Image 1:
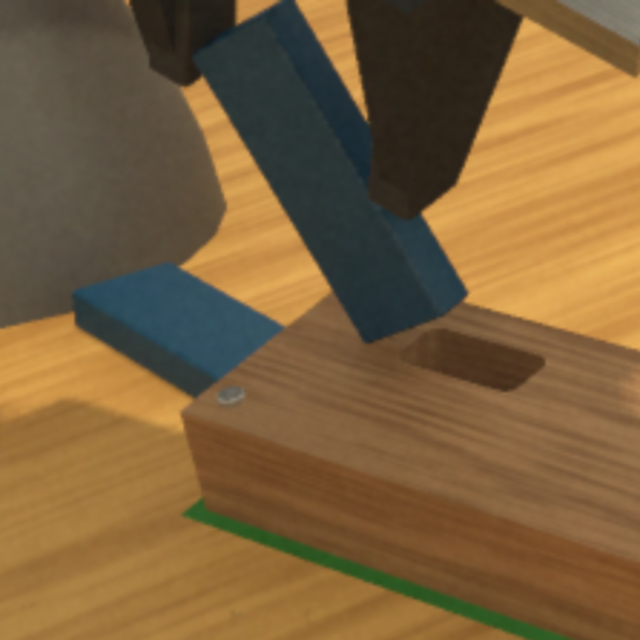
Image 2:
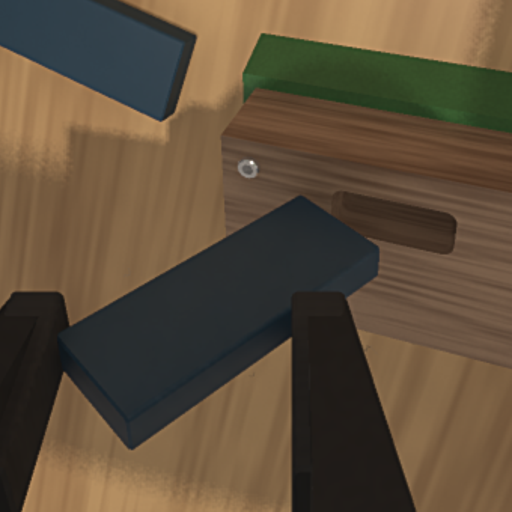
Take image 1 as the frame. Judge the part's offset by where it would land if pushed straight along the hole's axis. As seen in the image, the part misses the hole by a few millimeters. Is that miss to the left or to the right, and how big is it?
To the left, 6 mm
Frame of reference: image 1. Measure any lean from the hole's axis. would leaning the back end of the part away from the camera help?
no
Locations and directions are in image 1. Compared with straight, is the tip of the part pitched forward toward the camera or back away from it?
The tip is pitched forward toward the camera.
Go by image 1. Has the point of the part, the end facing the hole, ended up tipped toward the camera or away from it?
Toward the camera
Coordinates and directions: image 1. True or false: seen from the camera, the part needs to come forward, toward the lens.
True
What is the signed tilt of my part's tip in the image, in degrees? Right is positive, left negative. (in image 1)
19°
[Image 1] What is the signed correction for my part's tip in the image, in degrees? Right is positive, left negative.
-19°
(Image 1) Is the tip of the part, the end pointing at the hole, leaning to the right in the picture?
Yes
